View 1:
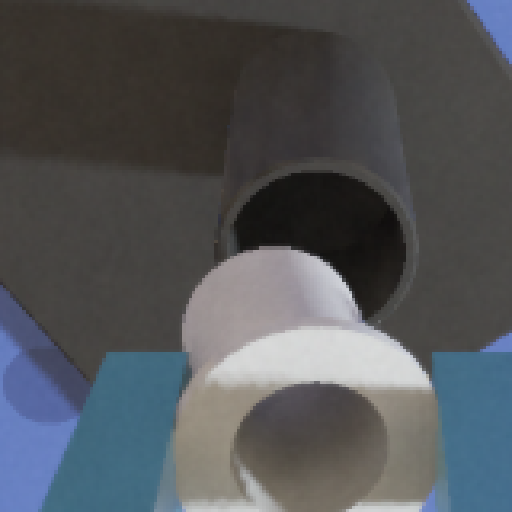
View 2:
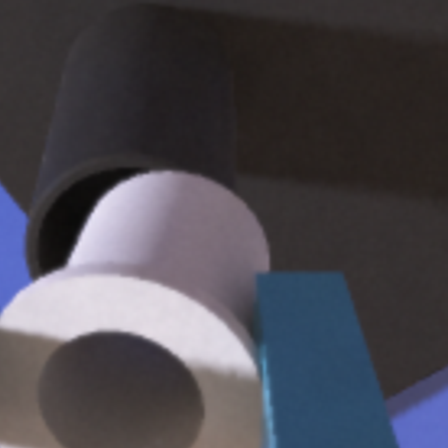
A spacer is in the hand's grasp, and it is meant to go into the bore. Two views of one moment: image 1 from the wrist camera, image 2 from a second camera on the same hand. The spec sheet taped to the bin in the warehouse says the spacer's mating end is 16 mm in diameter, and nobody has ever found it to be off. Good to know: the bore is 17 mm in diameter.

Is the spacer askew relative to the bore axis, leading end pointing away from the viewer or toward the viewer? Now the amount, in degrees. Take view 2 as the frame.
2° toward
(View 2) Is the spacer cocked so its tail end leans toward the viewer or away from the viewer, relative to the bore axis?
Away
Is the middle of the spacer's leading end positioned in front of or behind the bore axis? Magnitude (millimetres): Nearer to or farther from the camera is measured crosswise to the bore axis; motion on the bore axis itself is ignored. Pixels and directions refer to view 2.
4.1 mm in front
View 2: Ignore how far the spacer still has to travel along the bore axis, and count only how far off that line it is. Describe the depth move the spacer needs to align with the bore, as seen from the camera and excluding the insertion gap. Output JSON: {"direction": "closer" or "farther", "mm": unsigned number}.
{"direction": "farther", "mm": 4.1}
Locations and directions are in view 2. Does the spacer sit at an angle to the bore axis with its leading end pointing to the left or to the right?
Right
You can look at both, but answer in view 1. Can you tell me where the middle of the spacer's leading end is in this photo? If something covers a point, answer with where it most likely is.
(270, 329)
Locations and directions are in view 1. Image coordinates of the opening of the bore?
(316, 254)
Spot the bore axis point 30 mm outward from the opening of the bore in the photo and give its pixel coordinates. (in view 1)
(320, 411)
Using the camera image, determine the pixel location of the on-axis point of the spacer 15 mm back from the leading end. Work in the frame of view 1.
(294, 404)
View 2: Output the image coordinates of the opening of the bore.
(130, 252)
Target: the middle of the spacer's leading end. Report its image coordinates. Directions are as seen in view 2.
(176, 255)
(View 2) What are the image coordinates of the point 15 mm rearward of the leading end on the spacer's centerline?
(141, 345)
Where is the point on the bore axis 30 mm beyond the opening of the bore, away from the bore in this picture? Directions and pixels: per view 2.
(110, 432)
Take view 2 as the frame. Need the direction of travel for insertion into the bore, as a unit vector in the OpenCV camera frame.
[0.03, -0.44, 0.90]
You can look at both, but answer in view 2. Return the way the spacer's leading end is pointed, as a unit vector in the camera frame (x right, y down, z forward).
[0.18, -0.46, 0.87]
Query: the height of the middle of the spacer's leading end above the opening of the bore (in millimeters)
8.0
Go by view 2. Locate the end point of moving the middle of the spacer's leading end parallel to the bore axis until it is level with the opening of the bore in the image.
(178, 215)
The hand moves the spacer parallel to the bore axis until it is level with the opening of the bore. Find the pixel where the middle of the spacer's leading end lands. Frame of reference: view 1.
(271, 291)
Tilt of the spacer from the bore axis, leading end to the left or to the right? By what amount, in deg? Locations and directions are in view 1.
9° left
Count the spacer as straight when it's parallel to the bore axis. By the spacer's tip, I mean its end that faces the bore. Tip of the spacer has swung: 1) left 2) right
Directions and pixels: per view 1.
1
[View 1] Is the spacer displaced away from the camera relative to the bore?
Yes
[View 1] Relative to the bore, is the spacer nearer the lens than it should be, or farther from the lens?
Farther
